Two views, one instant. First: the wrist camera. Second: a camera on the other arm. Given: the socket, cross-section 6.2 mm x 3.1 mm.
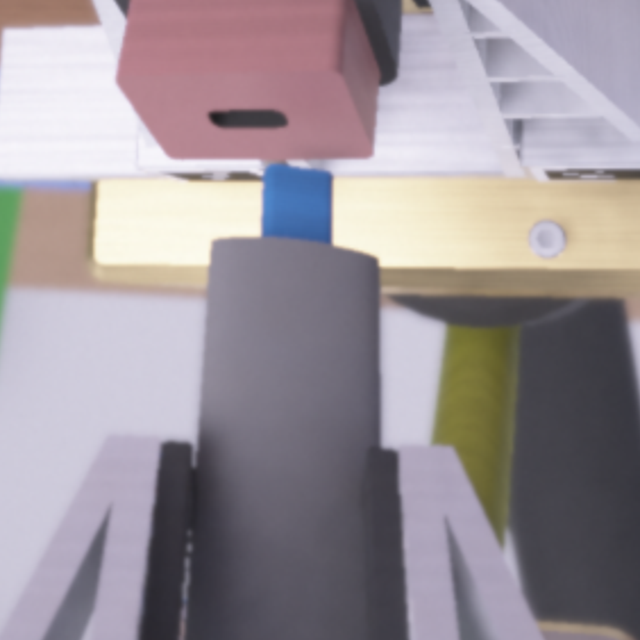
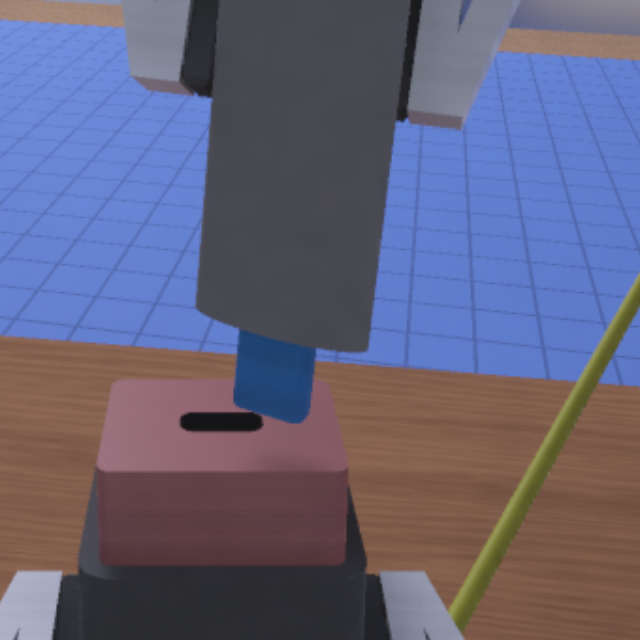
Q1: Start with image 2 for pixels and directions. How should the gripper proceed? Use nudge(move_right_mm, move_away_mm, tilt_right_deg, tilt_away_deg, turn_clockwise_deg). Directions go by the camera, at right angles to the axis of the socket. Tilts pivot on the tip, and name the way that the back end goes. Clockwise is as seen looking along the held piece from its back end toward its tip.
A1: nudge(-3.6, 3.4, -4, 0, -27)
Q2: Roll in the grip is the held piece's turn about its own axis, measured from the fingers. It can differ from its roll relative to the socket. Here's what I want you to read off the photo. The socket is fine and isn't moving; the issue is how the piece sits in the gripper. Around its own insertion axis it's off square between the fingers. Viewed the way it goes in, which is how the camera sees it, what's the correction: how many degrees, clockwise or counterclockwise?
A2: 12 degrees counterclockwise
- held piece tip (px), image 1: (298, 173)
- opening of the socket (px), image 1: (247, 119)
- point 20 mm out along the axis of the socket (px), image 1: (211, 383)
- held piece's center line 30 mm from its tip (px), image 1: (286, 608)
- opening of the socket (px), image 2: (221, 421)
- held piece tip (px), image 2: (270, 409)
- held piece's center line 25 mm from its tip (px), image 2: (305, 59)
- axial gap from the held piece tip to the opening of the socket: 2.8 mm
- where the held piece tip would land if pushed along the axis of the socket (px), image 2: (270, 445)
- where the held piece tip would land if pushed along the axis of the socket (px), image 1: (301, 139)
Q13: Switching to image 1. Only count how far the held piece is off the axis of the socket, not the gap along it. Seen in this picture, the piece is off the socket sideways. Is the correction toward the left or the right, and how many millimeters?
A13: Toward the left, 4.3 mm
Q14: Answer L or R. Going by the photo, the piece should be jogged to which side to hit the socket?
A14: L
